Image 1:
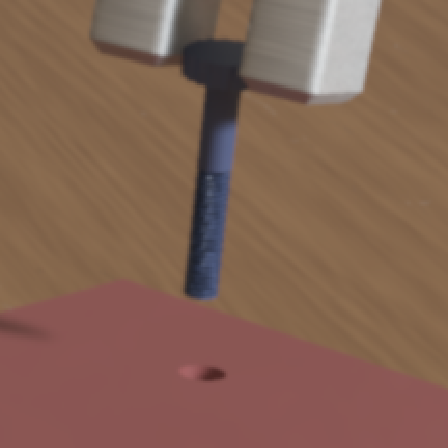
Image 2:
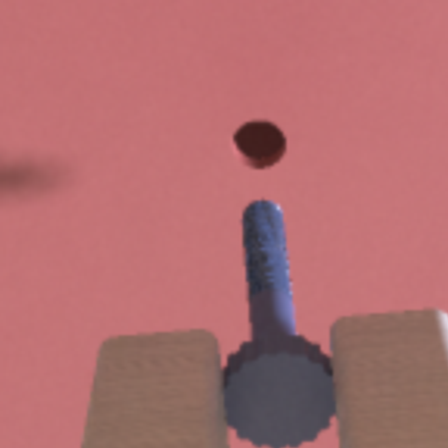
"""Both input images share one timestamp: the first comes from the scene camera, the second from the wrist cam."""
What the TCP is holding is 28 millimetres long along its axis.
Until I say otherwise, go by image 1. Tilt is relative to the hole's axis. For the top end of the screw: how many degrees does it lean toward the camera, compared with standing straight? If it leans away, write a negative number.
+3.8°
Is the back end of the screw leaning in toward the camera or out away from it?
toward
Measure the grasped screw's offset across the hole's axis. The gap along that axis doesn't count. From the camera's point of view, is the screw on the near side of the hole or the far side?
The near side.
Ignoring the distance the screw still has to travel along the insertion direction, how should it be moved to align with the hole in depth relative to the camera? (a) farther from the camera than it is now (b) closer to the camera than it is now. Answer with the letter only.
a
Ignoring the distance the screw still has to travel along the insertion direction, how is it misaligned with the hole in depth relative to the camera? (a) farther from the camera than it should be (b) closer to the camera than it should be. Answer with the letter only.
b
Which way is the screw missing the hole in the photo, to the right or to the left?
It's missing it to the left.
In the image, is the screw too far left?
Yes
